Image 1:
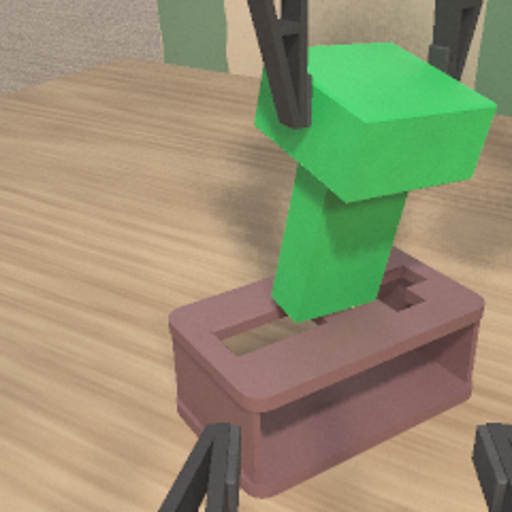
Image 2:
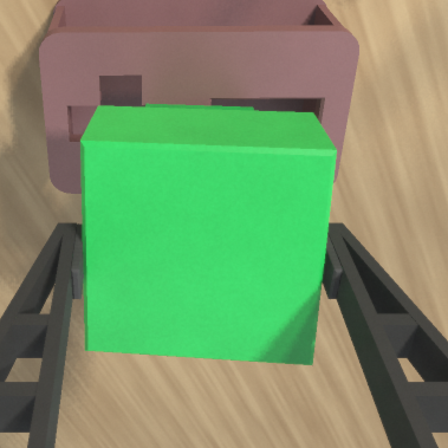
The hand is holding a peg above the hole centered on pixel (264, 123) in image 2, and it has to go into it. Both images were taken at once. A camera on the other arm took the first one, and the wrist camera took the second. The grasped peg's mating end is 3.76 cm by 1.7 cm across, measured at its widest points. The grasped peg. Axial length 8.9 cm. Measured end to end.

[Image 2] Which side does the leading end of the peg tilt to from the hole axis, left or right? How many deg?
Right, 2°
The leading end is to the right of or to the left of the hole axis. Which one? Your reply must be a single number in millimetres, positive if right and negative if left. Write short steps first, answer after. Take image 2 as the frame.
Leading end at (198, 128), hole at (264, 123)
Gap along the axis ≈ 3.3 mm
Pushed straight in, it lands at (197, 123)
Its miss has a component of 64.7 px left
Scale that way ≈ 2.79 px/mm
Offset = 64.7 / 2.79 = 23.2 mm
Answer: -23.2
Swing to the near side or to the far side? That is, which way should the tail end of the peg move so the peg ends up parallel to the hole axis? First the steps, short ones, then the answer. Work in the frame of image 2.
Leading end at (198, 128)
50 mm back along its center line: (199, 185)
If it were straight, that would be at (213, 214)
The difference has a component of 29.3 px to the near side
At about 2.89 px/mm, that's 29.3 / 2.89 = 10.1 mm
Its tail end leans asin(10.1 / 50) = 12° that way, so its leading end points to the far side
Answer: Far side
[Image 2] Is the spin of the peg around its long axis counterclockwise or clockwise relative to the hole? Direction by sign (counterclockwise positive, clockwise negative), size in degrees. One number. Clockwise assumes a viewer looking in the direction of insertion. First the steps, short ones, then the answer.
Across its leading end, its midline runs from (145, 126) to (251, 130)
Matched to the hole, that would run from (145, 126) to (251, 129)
So it's rolled about 0°
Answer: 0
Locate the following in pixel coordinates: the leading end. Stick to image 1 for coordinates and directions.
(324, 298)
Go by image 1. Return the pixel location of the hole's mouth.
(271, 325)
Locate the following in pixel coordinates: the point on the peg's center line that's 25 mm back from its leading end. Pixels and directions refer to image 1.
(337, 244)
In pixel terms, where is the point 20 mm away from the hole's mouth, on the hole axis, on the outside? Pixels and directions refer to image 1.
(270, 278)
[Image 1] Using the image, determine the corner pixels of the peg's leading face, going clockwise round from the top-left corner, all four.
(271, 296), (349, 275), (375, 300), (295, 323)
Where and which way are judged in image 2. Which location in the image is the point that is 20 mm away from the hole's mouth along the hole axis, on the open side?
(275, 152)
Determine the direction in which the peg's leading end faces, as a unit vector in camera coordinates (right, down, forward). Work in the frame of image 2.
[0.09, -0.30, 0.95]
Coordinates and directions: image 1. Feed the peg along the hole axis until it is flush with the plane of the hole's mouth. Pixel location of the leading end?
(323, 305)
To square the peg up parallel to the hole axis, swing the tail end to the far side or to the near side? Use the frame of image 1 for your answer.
Far side
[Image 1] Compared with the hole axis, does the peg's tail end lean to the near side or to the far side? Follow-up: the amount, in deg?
Near side, 6°
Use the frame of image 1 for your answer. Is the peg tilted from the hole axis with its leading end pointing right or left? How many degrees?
Left, 10°
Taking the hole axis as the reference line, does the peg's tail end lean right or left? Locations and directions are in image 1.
Right
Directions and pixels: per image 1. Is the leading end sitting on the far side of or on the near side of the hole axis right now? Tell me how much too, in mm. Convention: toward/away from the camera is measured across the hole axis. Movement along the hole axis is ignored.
Far side, 13.9 mm
